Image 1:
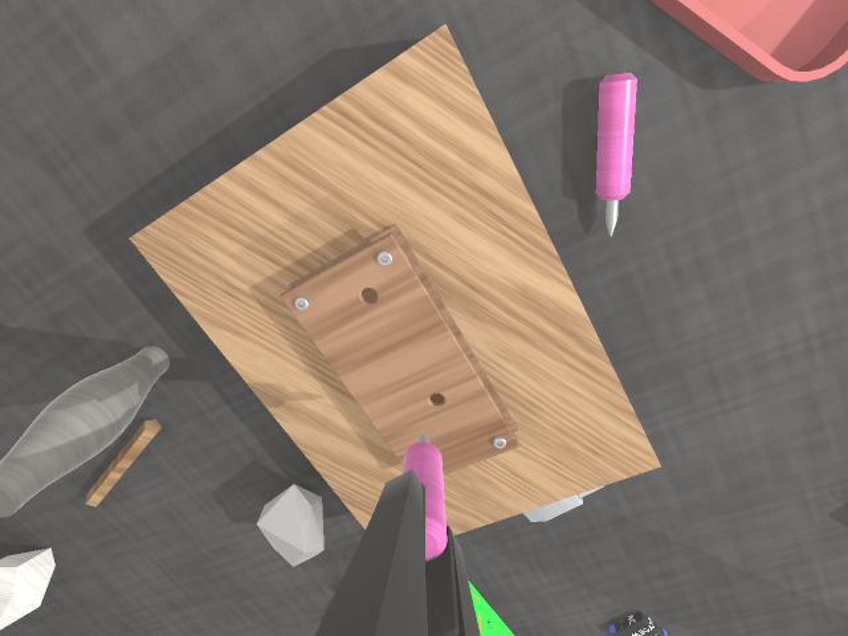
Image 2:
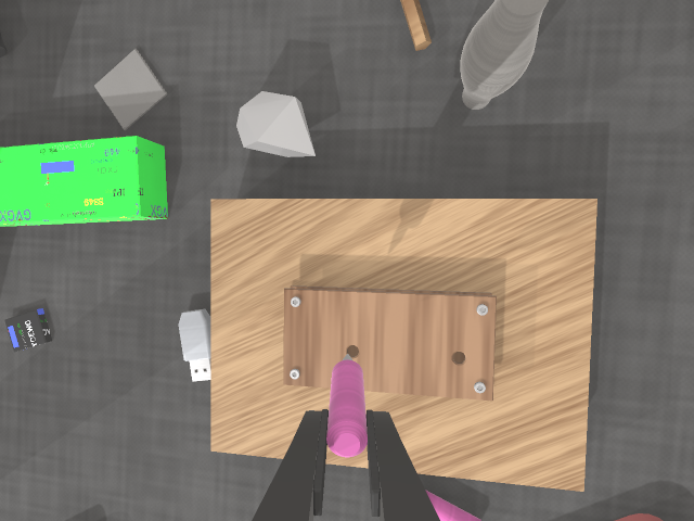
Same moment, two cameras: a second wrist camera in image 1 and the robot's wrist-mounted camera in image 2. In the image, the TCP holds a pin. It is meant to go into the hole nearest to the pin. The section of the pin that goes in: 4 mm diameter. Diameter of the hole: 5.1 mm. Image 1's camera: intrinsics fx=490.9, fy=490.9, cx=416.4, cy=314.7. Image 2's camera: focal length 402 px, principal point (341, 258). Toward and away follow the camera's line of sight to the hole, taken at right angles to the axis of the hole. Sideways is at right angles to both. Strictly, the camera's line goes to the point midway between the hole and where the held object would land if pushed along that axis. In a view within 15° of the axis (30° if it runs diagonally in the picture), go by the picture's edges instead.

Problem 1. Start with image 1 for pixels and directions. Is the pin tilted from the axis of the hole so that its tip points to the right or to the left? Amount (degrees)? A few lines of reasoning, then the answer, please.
Tip at (423, 434)
20 mm back along its center line: (422, 468)
If it were straight, that would be at (417, 481)
The difference has a component of 4.1 px to the right
At about 3.62 px/mm, that's 4.1 / 3.62 = 1.1 mm
Its back end leans asin(1.1 / 20) = 3° that way, so its tip points to the left
Final answer: 3 degrees left
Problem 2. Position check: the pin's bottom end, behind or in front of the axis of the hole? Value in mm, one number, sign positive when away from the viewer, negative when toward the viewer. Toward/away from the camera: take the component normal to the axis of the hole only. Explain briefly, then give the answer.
Image 1: tip at (423, 434), hole at (436, 400)
Image 2: tip at (347, 354), hole at (352, 351)
Let g be the gap along the axis, d the offset away from image 1's camera, and s the offset to the right in image 1
s ≈ -3.1 mm
In image 1 it looks 11.1 mm out along the axis: 0.57 g + 0.82 d + 0.01 s = 11.1
In image 2 it looks -1.2 mm across the axis (right is positive): -0.98 d - 0.18 s = -1.2
Solving: g = 16.9 mm, d = 1.8 mm
Final answer: 1.8
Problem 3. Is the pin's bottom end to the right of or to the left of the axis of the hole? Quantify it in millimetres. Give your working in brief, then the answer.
Tip at (423, 434), hole at (436, 400)
Gap along the axis ≈ 16.9 mm
Pushed straight in, it lands at (427, 403)
Its miss has a component of 9.0 px to the left
Scale that way ≈ 2.91 px/mm
Offset = 9.0 / 2.91 = 3.1 mm
Final answer: 3.1 mm left
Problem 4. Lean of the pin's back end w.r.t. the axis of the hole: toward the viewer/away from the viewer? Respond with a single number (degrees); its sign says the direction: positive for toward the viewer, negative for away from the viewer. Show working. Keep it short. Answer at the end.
If it were straight, the pin would be seen about 39° from end-on
It's seen about 26° from end-on
Its back end leans 39 - 26 = 13° toward the viewer, so its tip points away from the viewer
Final answer: 13
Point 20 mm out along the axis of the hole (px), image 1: (432, 437)
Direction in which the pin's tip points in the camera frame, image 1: [0.02, -0.22, 0.98]
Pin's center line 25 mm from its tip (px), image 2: (347, 389)
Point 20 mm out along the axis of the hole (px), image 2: (345, 365)
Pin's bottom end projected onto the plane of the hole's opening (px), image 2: (353, 343)
